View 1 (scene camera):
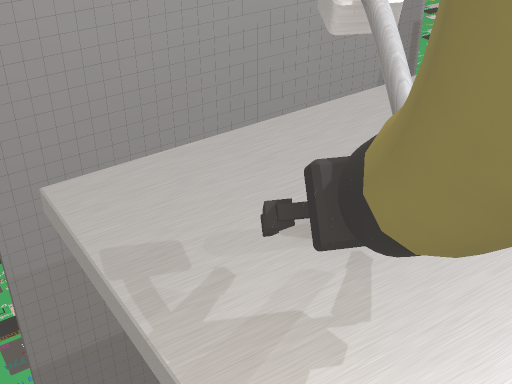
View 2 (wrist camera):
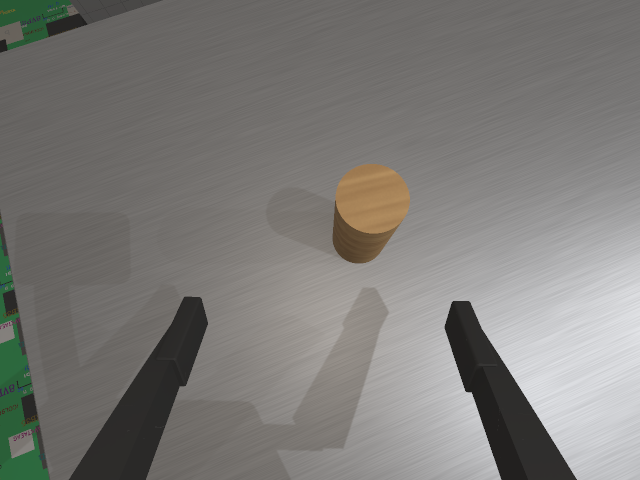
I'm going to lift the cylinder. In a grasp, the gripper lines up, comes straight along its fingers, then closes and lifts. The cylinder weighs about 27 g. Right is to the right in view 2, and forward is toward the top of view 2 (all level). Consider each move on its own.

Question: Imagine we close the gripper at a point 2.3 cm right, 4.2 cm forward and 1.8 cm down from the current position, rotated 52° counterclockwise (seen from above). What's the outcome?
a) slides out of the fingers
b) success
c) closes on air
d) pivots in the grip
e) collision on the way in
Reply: b

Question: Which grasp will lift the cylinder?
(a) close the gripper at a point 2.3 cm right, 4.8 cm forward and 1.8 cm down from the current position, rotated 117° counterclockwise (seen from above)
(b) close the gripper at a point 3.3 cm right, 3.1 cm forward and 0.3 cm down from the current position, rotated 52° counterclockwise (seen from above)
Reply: (a)

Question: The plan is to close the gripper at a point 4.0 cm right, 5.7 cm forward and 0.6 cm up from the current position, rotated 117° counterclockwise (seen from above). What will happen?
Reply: The fingers miss it, and close on air.
